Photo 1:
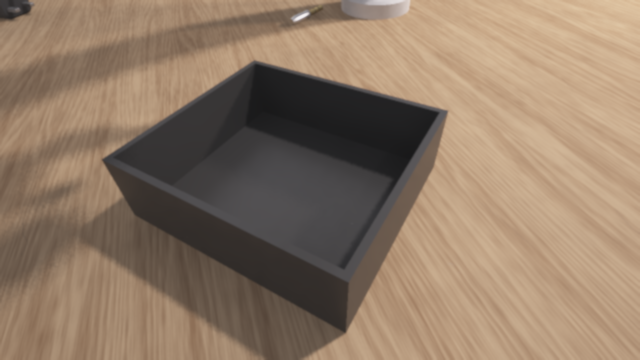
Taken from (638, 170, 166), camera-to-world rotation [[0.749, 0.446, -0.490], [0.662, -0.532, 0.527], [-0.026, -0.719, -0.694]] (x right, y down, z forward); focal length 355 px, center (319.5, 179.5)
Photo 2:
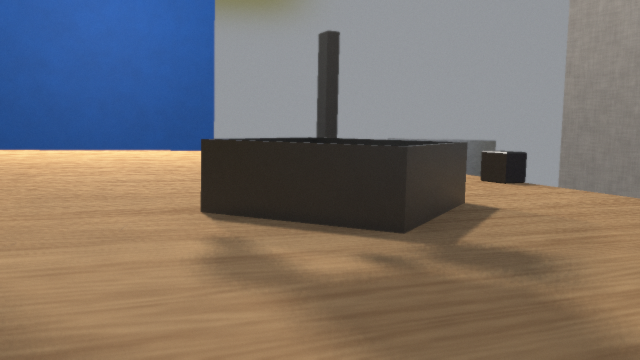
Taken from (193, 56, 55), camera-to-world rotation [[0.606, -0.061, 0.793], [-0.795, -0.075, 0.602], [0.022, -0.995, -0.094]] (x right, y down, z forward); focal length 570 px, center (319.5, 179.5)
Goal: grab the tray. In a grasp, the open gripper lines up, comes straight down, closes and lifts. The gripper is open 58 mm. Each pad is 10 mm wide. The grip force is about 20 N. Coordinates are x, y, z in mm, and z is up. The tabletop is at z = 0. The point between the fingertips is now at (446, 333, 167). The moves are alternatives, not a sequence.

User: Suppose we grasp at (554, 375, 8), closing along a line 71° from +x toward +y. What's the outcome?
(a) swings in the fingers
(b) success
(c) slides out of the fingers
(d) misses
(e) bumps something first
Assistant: e

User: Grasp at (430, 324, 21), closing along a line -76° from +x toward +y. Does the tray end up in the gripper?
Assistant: No.

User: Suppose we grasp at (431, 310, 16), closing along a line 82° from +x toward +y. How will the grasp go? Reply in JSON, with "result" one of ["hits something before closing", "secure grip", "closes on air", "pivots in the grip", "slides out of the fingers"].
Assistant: {"result": "slides out of the fingers"}

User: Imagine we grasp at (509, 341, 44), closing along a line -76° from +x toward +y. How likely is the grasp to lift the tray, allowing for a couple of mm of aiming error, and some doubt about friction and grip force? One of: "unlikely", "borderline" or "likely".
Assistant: borderline

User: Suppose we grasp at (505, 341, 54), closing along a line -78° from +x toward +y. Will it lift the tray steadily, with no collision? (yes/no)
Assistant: no

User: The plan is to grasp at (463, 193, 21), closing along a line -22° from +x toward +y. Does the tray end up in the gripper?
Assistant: No
